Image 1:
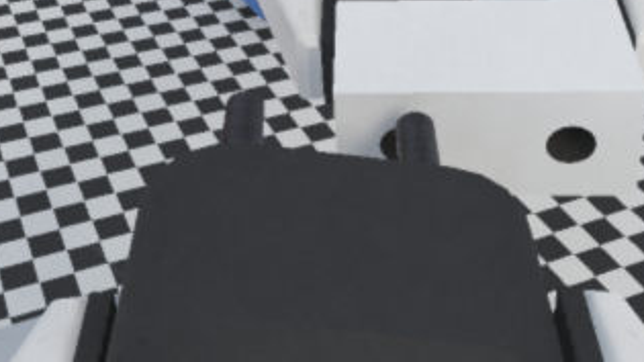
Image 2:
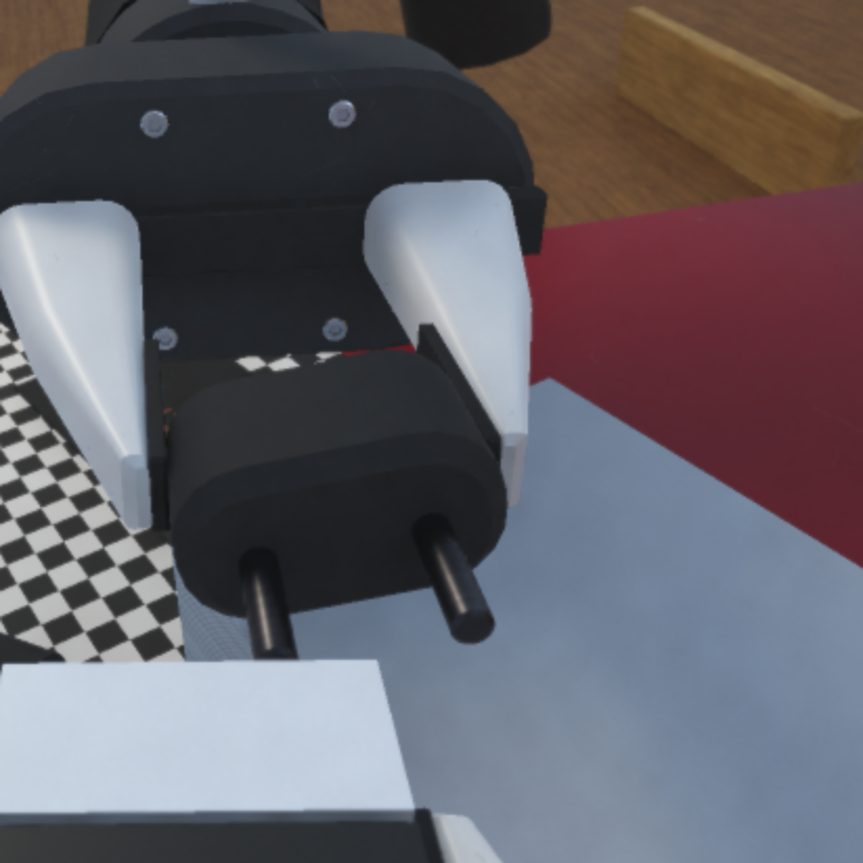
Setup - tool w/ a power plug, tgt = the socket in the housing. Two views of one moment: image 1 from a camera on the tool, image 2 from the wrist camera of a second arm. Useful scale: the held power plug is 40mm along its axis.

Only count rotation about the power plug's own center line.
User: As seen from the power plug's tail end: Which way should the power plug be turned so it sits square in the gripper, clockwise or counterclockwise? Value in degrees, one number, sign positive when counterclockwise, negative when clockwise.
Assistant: 10
